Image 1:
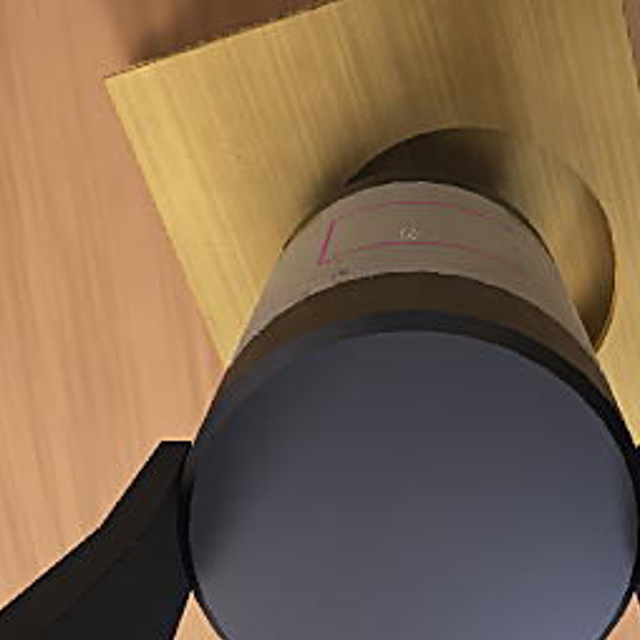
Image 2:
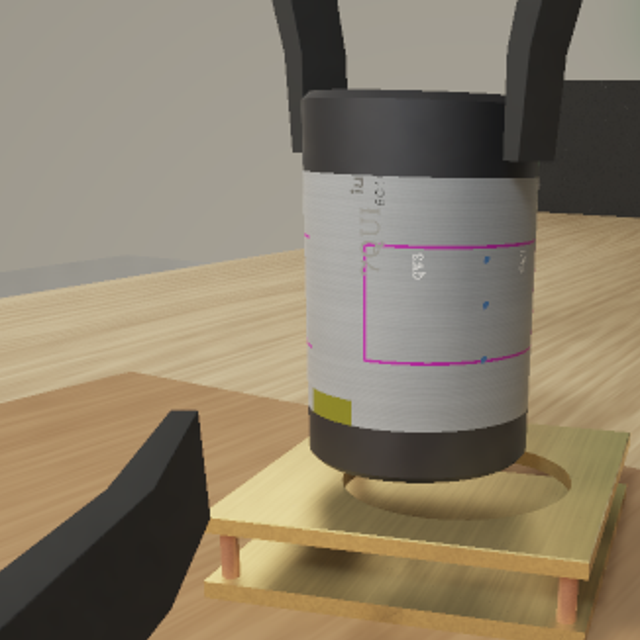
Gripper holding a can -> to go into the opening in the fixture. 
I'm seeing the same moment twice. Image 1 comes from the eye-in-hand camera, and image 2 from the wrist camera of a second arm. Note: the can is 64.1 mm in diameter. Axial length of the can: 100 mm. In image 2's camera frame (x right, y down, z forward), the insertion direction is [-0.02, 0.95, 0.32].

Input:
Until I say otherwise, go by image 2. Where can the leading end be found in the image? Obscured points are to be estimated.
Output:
(418,449)

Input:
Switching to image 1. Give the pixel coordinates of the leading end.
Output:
(416,319)

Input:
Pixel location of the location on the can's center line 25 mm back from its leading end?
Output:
(416,358)

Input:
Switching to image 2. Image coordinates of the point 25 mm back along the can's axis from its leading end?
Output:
(419,368)

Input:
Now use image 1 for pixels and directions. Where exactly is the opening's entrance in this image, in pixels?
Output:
(465,287)

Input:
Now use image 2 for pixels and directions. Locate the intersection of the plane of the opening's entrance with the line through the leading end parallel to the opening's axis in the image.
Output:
(418,474)

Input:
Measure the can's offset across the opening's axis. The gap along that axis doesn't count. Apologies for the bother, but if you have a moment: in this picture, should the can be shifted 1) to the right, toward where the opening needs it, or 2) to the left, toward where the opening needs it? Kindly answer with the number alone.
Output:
1

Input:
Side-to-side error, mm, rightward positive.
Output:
-11.8 mm

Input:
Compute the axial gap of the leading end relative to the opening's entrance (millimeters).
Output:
7.9

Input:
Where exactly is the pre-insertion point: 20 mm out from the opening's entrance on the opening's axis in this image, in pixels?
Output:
(458,413)

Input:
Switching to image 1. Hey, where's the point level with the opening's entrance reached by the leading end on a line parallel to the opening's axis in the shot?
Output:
(416,308)

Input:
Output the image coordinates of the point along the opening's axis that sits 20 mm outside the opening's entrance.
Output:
(469,315)

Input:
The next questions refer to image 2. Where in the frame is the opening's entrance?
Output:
(457,477)

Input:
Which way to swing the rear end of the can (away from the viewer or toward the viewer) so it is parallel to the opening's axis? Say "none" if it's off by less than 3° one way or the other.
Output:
none
